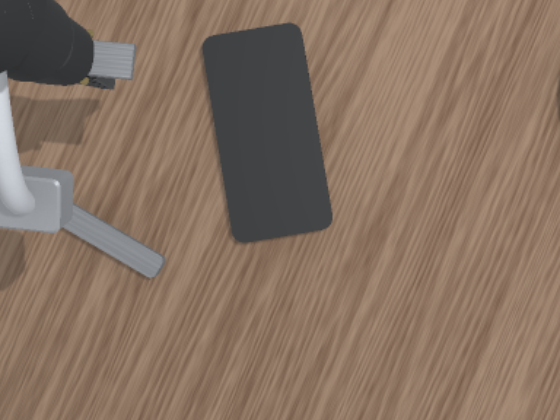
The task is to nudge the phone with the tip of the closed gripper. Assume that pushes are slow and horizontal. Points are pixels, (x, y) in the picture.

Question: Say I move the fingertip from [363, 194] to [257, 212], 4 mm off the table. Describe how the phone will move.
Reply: It slides, and turns clockwise by about 30° (seen from above).
